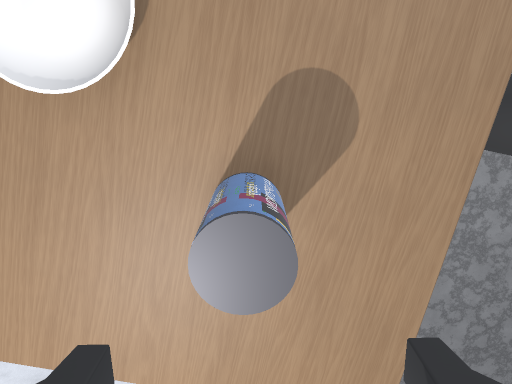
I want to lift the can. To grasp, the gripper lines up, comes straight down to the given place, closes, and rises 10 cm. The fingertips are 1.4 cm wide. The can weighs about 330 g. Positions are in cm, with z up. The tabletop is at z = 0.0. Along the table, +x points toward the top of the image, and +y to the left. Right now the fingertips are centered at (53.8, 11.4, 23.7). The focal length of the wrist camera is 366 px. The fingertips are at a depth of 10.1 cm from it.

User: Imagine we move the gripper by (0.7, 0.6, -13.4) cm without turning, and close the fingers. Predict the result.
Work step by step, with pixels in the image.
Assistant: Open fingertips: (181, 205) and (310, 203)
Their height above the table: 10.3 cm
Way in: clear.
The fingers overlap it by 1.9 cm from their tips.
They meet a corner or a slope.
That's too steep for friction to hold.
Answer: It slips out as the fingers close.
